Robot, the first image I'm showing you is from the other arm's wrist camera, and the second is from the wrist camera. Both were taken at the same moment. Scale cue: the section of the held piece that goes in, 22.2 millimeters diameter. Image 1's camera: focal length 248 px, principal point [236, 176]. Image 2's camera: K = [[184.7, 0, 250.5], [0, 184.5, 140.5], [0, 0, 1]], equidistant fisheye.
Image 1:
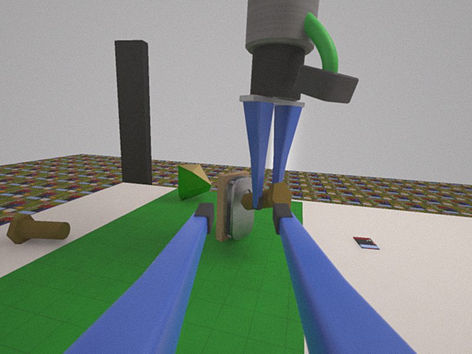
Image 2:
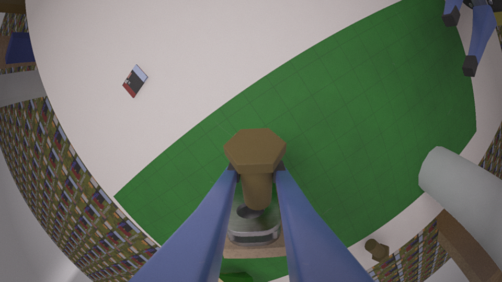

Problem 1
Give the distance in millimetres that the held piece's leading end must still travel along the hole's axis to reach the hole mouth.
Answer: 9.3 mm

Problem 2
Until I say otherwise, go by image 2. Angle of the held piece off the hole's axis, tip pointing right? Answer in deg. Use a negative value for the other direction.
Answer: -1

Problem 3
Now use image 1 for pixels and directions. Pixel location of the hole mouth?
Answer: [246, 197]

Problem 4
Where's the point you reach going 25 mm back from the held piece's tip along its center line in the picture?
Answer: [261, 199]

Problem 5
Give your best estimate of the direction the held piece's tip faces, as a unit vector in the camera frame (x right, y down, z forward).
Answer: [-0.66, 0.18, 0.73]

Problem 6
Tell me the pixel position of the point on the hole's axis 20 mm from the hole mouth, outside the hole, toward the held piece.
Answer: [257, 201]

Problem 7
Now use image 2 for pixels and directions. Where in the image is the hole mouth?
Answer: [250, 209]

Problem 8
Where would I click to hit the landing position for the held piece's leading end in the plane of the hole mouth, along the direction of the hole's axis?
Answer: [258, 207]

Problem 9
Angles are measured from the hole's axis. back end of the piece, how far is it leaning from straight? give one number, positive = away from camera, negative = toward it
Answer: -21°

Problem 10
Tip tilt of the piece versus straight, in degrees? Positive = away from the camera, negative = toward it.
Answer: +21°

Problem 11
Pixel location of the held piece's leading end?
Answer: [257, 198]

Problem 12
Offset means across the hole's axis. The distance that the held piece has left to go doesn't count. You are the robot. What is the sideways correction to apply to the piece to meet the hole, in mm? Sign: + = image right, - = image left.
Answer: -7.0 mm

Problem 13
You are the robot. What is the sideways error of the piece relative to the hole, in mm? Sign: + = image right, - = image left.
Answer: +7.0 mm

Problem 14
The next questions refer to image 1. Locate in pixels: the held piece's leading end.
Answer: [247, 201]

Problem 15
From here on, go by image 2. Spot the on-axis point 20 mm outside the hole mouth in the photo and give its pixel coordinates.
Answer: [247, 189]

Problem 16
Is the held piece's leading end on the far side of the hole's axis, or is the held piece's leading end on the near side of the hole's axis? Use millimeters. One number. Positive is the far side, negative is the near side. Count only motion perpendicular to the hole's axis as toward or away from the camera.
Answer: 1.7

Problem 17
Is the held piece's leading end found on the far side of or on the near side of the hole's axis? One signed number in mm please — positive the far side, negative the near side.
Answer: 1.7

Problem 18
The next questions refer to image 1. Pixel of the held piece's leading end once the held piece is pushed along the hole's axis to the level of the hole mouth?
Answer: [242, 200]

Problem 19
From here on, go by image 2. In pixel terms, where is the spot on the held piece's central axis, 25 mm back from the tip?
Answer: [256, 179]

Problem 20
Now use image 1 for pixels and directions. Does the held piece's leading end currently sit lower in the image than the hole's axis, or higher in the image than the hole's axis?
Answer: lower
